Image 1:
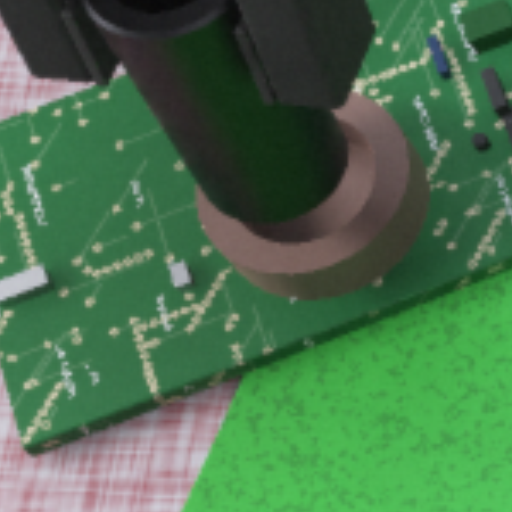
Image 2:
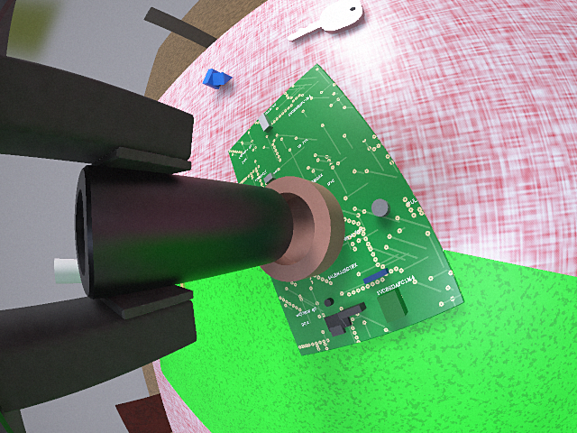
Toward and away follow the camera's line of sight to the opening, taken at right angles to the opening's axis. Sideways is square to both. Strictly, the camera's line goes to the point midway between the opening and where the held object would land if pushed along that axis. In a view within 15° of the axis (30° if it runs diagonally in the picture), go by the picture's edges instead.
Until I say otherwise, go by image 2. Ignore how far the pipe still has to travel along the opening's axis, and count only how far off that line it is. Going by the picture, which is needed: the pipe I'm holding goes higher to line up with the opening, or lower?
lower

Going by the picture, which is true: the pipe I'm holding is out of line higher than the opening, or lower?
higher

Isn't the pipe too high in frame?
Yes

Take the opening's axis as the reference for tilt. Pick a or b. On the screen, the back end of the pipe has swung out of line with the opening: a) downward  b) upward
a

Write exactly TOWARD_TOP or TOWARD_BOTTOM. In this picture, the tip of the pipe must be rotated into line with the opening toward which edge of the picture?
TOWARD_BOTTOM

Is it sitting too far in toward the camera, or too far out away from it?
Too far out away from it

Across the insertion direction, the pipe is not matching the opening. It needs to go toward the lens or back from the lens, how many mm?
Toward the lens, 2 mm.

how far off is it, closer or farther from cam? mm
farther, 2 mm

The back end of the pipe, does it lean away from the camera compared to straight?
No

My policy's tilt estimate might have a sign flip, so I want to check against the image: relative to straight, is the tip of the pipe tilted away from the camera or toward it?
The tip is tilted away from the camera.
